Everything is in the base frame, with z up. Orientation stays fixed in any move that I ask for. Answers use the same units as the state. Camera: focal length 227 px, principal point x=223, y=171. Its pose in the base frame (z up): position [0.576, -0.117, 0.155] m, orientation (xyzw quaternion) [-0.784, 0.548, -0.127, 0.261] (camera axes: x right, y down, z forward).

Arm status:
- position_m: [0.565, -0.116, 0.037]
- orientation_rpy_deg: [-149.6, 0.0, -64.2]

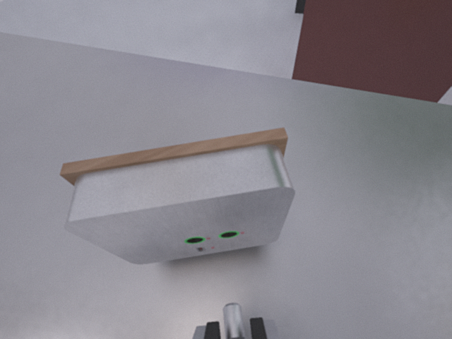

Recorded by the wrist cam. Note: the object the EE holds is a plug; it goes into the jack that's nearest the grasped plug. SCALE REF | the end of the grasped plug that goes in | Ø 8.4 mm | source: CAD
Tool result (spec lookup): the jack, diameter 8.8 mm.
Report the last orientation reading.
[-149.6, 0.0, -64.2]

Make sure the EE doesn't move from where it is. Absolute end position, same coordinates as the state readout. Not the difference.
[0.565, -0.116, 0.037]
